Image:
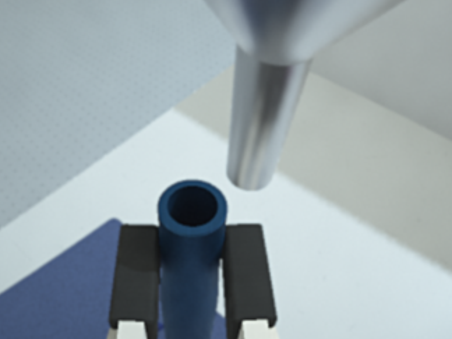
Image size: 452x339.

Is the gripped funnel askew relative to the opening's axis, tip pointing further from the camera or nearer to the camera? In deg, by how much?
Further, 2°
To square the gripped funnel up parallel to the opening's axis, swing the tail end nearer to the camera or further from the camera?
Further
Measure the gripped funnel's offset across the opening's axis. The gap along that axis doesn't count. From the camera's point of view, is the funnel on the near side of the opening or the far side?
The near side.
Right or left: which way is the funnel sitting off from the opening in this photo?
right
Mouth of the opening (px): (192, 205)
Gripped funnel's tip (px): (249, 171)
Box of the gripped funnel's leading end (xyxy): [225, 153, 273, 191]
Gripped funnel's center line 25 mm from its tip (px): (277, 32)
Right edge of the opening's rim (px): (218, 208)
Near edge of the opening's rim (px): (189, 227)
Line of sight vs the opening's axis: 34°
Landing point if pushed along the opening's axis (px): (234, 246)
